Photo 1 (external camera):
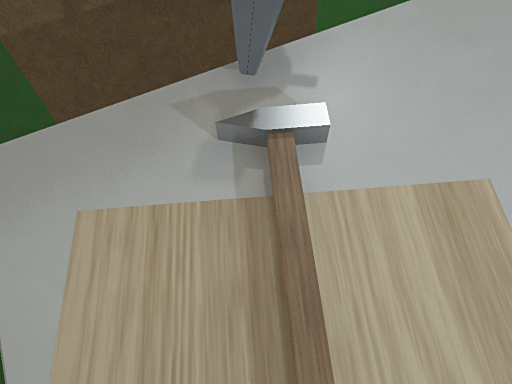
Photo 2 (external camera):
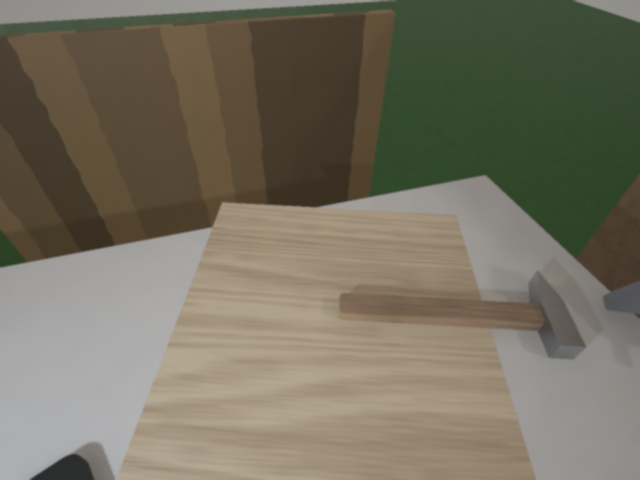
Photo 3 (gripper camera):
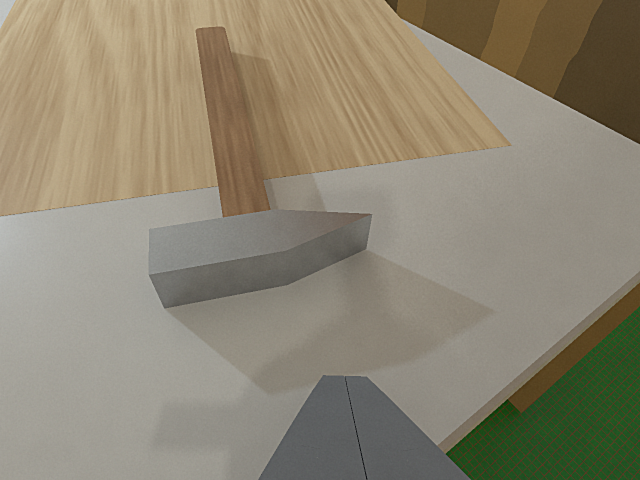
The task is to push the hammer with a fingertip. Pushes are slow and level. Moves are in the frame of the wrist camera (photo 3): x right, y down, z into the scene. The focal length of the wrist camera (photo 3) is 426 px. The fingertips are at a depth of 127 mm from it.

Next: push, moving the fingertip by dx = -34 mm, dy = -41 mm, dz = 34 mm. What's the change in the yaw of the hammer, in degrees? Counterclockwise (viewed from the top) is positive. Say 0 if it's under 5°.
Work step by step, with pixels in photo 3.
The push goes from (344, 382) to (250, 243).
In photo 3, it goes mostly up.
The center of mass is at (243, 229).
The push's line passes through the center of mass.
Pushing up, through the center of mass, slides it with almost no turn.
Answer: 0
